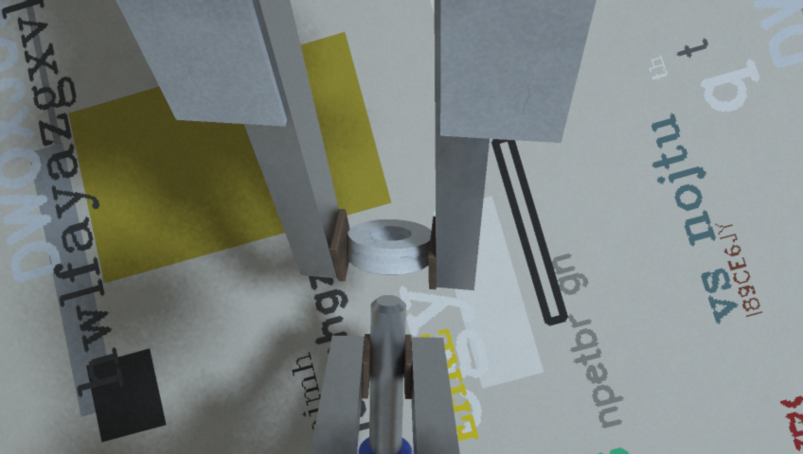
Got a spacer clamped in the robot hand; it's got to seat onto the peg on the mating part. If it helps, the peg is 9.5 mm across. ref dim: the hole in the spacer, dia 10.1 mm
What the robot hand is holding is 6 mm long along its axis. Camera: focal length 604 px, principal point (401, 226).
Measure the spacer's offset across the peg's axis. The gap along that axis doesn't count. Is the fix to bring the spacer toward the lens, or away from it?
Away from the lens, 9.9 mm.
